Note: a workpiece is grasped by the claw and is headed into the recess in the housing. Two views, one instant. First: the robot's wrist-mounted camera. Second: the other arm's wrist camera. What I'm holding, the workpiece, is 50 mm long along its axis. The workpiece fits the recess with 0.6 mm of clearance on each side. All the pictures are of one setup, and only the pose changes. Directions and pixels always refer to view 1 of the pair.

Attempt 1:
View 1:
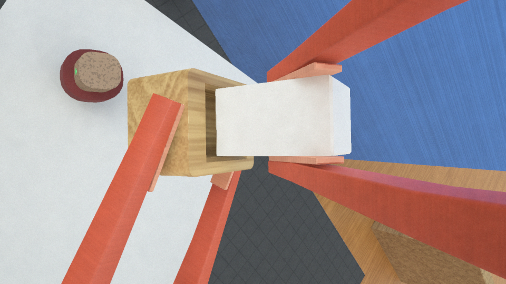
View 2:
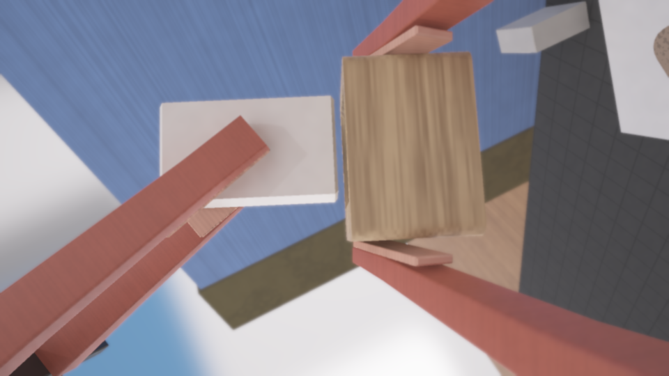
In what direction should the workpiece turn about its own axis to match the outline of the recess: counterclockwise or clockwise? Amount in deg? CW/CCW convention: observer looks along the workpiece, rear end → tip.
0.0°

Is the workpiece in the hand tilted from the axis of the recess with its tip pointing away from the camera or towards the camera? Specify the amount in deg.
0.0°

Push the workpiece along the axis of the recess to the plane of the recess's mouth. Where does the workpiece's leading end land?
x=228, y=124

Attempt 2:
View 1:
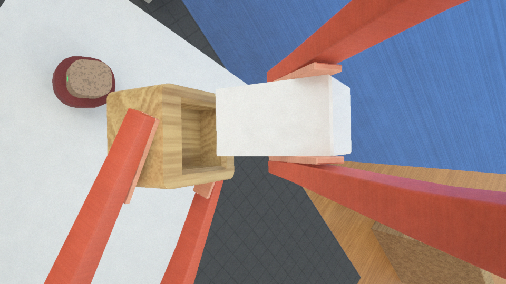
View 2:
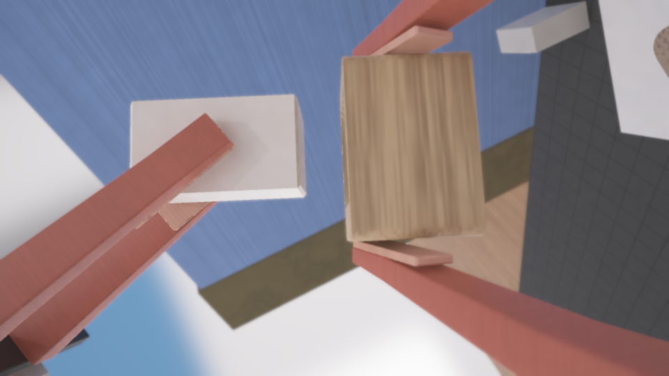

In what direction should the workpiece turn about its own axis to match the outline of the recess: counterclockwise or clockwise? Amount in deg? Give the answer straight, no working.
0.0°

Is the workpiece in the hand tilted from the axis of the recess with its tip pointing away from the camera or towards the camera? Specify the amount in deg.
0.0°

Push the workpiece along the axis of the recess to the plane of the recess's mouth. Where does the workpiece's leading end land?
x=209, y=125

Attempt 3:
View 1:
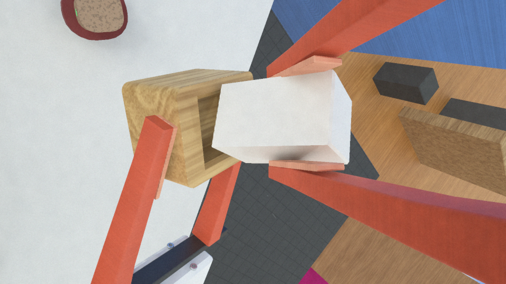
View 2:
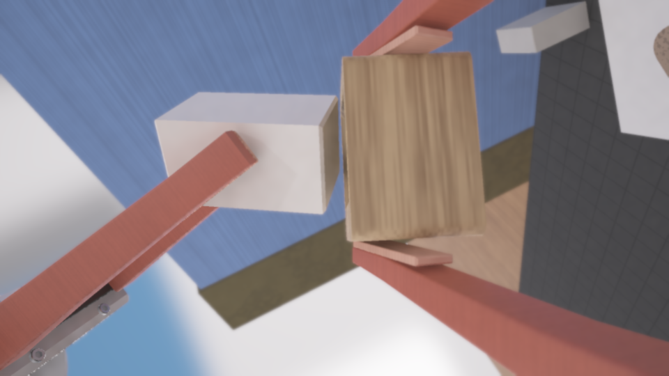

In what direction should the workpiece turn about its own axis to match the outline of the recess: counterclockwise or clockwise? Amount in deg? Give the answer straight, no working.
35.4° counterclockwise

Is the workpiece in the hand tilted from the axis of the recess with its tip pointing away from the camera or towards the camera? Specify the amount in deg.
3.2° towards

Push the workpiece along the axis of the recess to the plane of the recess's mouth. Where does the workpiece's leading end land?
x=226, y=124

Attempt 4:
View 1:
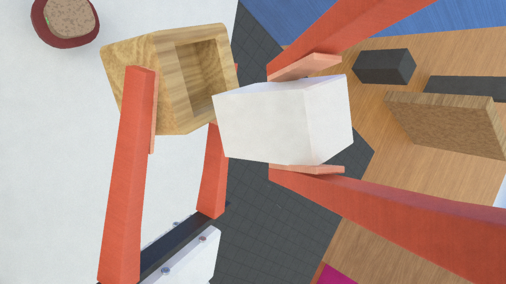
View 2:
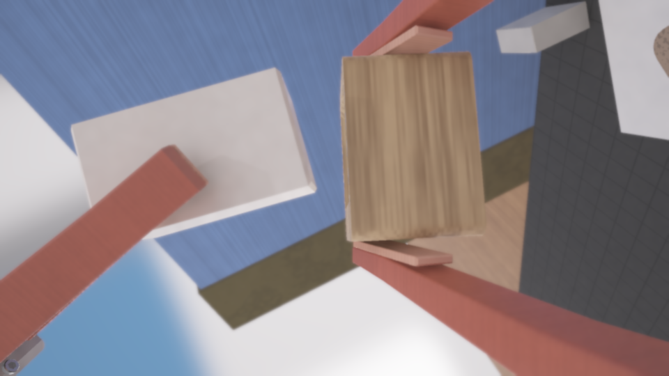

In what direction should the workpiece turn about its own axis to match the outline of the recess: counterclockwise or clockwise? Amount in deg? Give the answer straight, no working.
2.9° counterclockwise

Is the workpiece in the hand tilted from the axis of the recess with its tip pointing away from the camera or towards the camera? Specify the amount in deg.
13.3° away

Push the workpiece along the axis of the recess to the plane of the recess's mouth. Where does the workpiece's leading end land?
x=219, y=119

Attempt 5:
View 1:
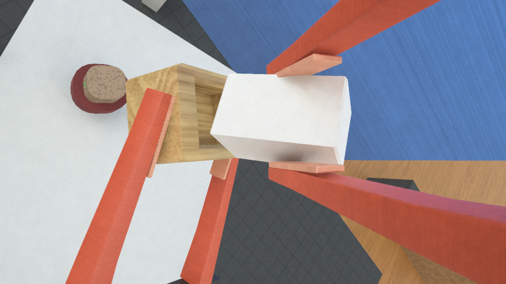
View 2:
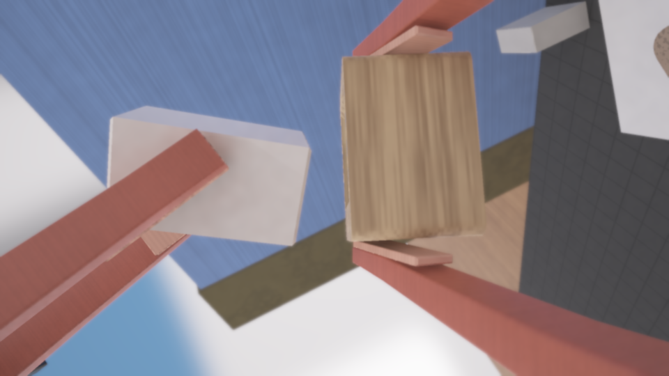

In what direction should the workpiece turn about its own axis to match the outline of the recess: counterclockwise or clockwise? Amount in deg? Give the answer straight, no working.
22.6° counterclockwise

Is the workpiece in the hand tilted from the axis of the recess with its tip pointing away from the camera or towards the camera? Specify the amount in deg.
7.4° towards

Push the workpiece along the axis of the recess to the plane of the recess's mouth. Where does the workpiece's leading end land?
x=207, y=121

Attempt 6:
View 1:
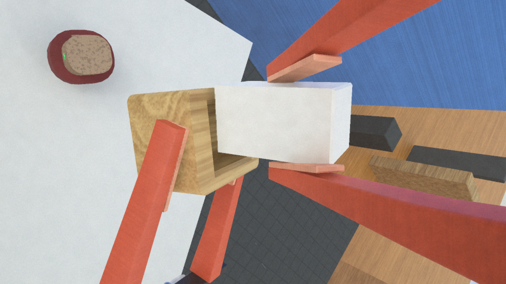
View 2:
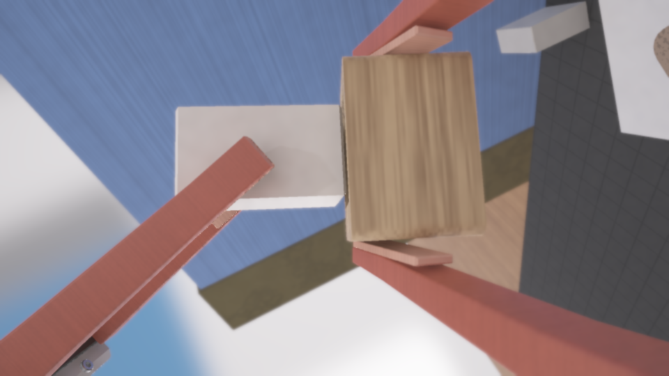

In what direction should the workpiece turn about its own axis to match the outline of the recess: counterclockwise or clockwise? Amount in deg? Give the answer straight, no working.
2.4° clockwise

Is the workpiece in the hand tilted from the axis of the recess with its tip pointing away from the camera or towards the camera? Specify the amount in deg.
0.7° towards

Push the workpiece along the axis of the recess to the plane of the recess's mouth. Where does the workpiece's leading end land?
x=230, y=114
